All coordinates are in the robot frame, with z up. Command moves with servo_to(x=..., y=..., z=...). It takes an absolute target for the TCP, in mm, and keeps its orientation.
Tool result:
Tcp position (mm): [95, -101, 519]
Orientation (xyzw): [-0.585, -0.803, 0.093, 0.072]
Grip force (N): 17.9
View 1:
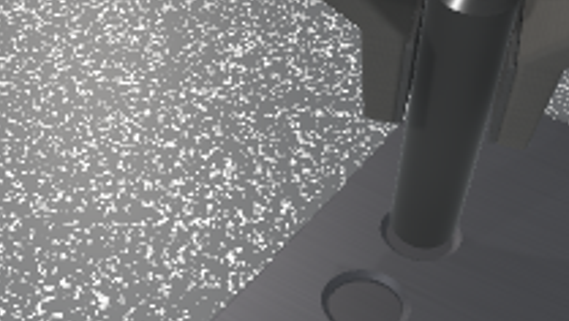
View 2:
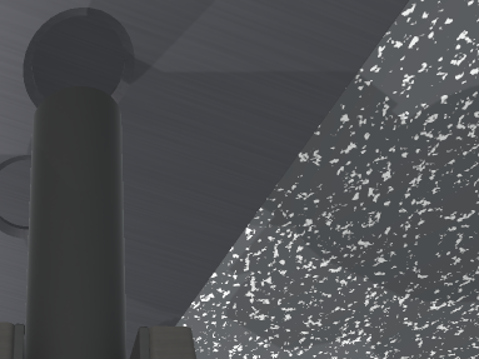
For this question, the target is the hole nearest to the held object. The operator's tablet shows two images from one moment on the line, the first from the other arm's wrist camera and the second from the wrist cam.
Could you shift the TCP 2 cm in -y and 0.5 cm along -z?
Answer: servo_to(x=95, y=-121, z=514)
